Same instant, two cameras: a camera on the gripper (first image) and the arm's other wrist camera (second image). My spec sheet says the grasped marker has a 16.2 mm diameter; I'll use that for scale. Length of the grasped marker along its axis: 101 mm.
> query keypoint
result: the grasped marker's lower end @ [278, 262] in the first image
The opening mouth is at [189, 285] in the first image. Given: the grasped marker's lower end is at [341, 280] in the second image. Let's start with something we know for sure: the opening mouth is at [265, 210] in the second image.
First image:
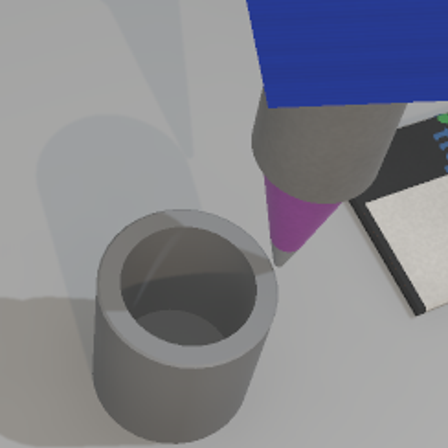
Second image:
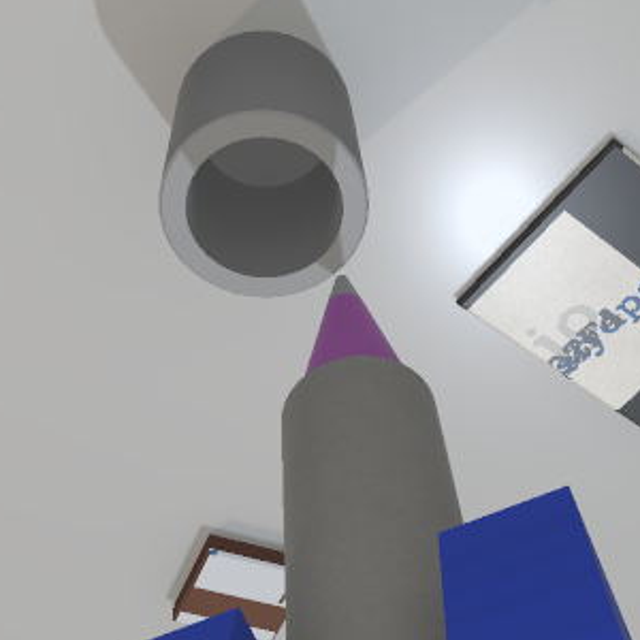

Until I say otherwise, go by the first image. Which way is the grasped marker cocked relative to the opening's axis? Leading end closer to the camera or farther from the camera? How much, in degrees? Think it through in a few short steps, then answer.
If it were straight, the grasped marker would be seen about 31° from end-on
It's seen about 31° from end-on
Its rear end leans 31 - 31 = 0°
So: 0°

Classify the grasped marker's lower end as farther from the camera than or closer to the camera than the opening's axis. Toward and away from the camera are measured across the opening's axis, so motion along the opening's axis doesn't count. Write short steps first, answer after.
The first image: leading end at [278, 262], opening at [189, 285]
The second image: leading end at [341, 280], opening at [265, 210]
Let g be the gap along the axis, d the offset away from the first image's camera, and s the offset to the right in the first image
s ≈ 11.4 mm
In the first image it looks 6.0 mm out along the axis: 0.49 g + 0.87 d - 0.06 s = 6.0
In the second image it looks 8.7 mm out along the axis: 0.45 g - 0.23 d + 0.86 s = 8.7
Solving: g = 1.1 mm, d = 7.0 mm
So: Farther
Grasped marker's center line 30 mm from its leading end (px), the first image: [319, 139]
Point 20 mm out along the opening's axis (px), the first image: [205, 209]
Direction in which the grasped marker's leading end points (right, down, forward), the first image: [-0.25, 0.40, 0.88]
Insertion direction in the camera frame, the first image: [-0.25, 0.40, 0.88]
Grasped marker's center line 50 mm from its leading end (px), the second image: [379, 579]
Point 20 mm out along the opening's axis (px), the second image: [265, 297]
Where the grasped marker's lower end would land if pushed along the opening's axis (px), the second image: [341, 275]
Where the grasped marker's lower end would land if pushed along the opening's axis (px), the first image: [277, 266]

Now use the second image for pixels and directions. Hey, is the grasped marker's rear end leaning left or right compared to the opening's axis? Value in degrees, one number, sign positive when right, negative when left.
0
